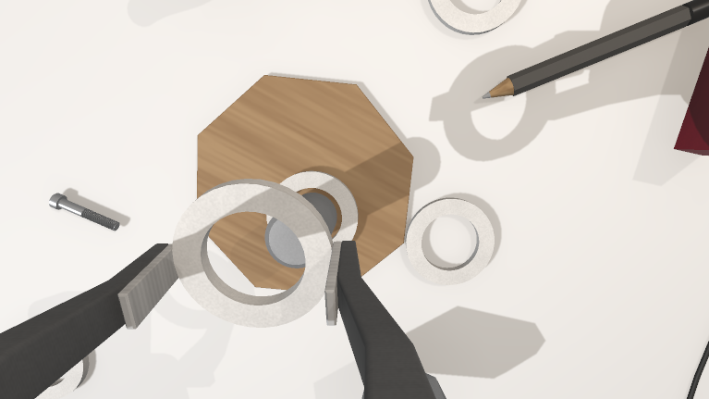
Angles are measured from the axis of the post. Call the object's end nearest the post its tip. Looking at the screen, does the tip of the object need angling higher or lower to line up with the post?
Lower

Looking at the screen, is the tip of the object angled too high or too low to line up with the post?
Too high

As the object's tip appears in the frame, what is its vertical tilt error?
Tip tilted up

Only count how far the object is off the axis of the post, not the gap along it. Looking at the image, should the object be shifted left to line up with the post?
No

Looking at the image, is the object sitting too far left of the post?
Yes

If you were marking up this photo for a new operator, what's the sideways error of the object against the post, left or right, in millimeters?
Left, 4 mm

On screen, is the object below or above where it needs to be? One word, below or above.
above
